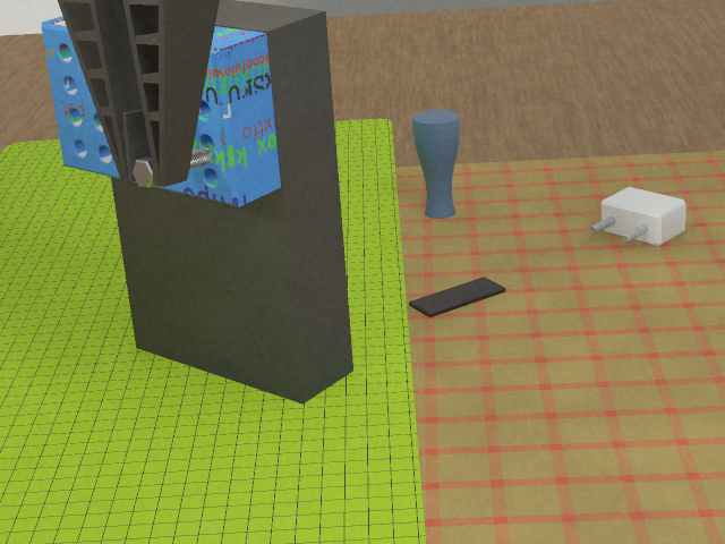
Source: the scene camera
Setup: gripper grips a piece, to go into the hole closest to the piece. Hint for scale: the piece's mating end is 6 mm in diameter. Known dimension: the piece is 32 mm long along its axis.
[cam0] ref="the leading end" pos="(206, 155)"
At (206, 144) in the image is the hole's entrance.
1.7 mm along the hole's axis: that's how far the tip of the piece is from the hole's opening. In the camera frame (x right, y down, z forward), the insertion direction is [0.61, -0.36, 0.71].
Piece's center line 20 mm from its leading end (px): (167, 166)
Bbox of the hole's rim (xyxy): [199, 135, 213, 153]
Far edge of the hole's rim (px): (200, 147)
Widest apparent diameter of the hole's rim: 20 px
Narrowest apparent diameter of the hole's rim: 13 px
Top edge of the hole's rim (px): (202, 135)
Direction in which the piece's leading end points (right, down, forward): [0.60, -0.26, 0.76]
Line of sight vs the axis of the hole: 49°
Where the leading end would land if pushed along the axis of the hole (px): (209, 153)
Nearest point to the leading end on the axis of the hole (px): (203, 145)
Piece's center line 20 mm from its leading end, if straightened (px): (166, 172)
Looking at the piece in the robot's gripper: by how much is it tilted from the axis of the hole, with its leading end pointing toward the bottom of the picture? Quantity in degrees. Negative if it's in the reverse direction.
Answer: 5
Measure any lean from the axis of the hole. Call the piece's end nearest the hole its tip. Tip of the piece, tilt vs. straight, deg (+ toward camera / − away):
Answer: -4°
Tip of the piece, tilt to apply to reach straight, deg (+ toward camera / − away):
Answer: 4°
